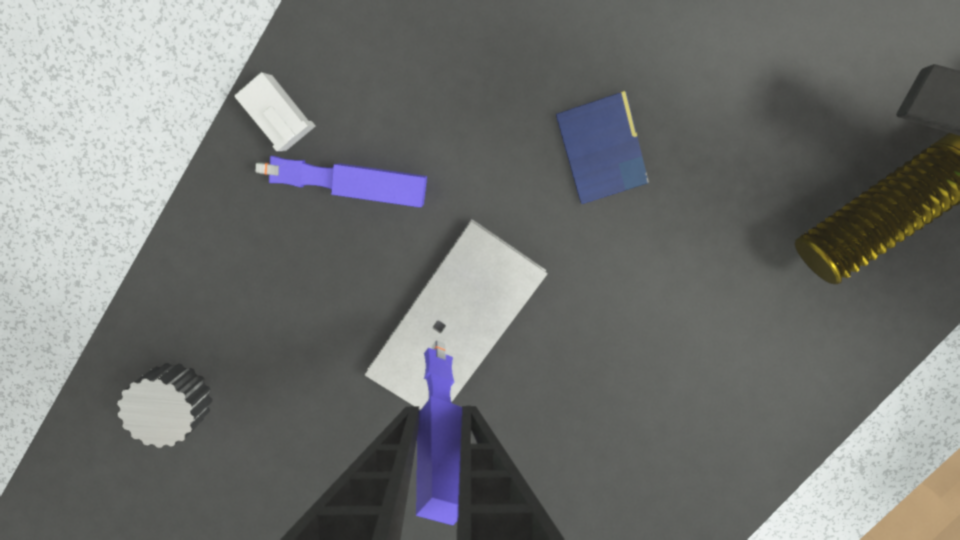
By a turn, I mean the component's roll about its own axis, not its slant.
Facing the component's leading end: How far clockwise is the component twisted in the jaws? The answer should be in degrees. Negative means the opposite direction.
-32

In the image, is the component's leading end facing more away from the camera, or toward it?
away

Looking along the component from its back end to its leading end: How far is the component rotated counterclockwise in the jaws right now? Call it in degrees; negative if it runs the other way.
-32
